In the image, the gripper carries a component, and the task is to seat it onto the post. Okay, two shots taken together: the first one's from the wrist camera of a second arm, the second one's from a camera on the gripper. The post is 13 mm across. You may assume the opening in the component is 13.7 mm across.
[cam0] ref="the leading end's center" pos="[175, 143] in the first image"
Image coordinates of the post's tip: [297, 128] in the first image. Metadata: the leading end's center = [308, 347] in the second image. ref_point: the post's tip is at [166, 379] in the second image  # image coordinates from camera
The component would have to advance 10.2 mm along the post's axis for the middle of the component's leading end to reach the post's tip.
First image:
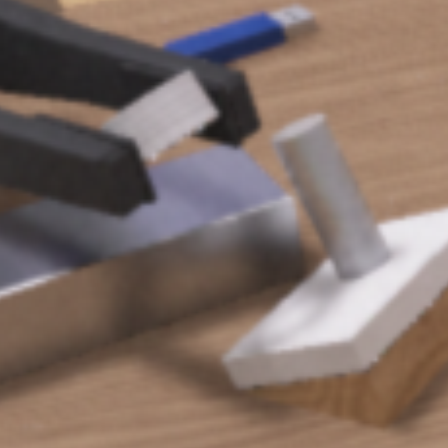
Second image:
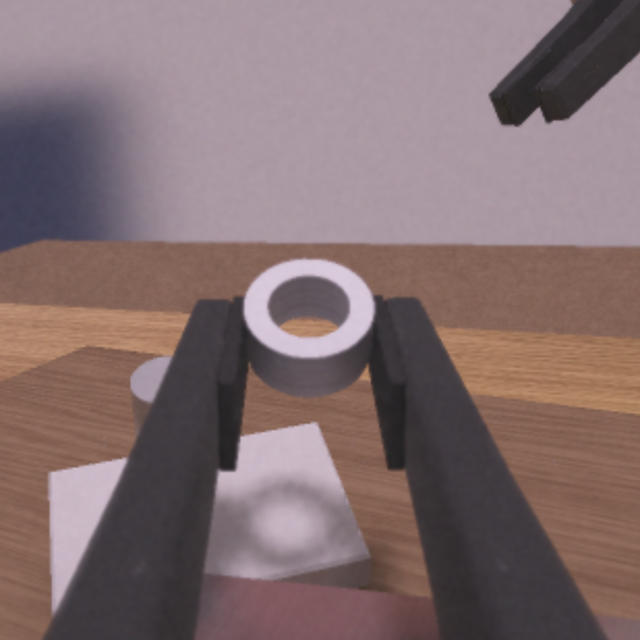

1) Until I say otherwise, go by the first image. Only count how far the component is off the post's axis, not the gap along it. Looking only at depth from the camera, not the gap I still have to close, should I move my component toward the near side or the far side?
Toward the far side.
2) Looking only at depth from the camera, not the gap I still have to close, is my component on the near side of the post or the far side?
It's on the near side.
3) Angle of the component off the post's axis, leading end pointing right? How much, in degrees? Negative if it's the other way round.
6
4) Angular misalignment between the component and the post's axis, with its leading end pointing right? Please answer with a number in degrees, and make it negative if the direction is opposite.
6
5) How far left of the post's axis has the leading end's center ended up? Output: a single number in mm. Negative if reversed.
24.3
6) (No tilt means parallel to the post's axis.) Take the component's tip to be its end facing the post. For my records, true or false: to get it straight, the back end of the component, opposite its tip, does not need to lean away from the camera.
True
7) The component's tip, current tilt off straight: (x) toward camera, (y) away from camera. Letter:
x
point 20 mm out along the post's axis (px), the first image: [254, 42]
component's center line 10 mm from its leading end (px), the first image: [146, 101]
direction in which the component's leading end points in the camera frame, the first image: [0.53, 0.82, 0.21]
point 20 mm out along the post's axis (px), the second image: [158, 286]
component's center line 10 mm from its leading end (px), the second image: [308, 307]
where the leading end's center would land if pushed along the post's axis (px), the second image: [308, 393]
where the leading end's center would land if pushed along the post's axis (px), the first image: [198, 187]
